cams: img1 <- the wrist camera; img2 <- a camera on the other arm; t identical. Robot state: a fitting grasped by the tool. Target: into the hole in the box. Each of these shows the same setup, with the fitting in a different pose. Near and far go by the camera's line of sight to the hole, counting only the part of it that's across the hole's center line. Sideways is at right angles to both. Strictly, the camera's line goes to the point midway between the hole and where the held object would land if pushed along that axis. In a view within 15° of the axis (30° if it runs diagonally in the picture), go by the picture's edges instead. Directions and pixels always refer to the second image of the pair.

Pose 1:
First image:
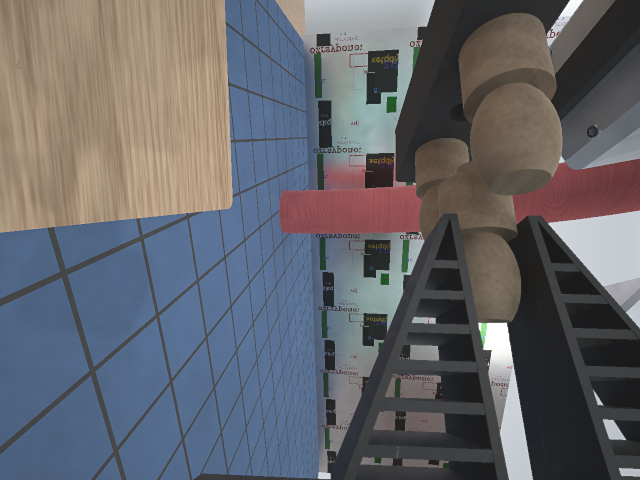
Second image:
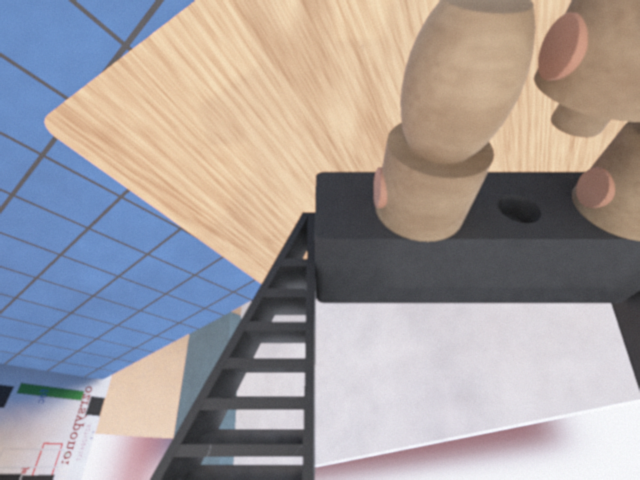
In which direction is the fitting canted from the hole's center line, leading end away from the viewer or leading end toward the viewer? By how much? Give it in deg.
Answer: 0°
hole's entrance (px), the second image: (518, 208)
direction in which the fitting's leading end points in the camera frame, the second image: [0.00, 0.63, 0.77]

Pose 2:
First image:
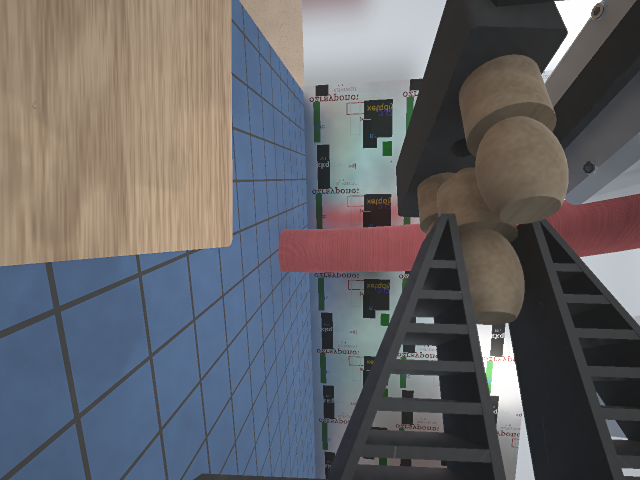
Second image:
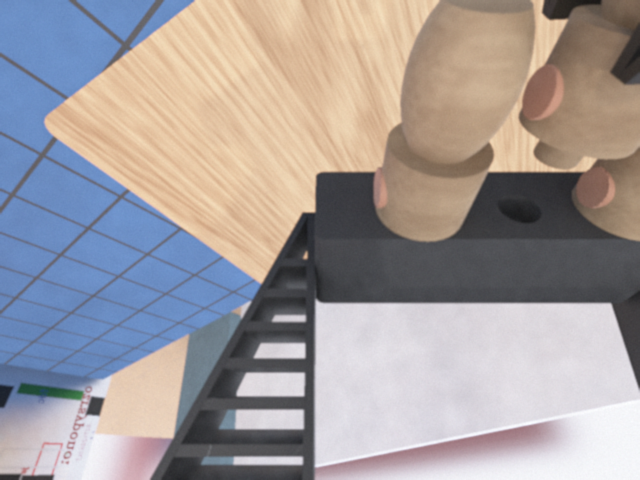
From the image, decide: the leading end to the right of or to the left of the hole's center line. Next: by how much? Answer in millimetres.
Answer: right, 0.2 mm
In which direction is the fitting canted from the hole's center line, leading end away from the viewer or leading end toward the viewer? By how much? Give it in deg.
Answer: toward, 3°
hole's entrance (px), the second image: (518, 208)
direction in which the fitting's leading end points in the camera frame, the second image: [-0.04, 0.66, 0.75]
